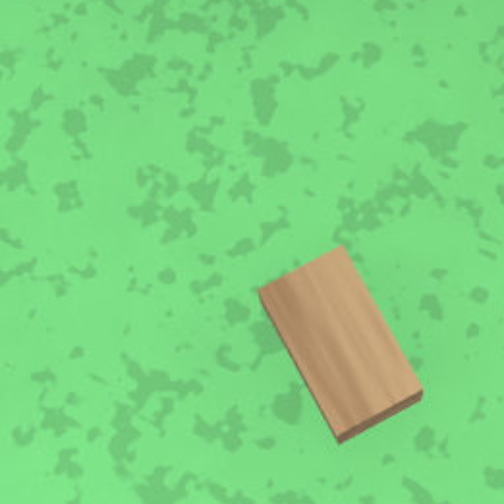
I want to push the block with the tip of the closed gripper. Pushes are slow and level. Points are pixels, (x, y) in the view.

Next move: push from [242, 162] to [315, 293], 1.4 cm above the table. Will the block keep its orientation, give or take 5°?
Yes
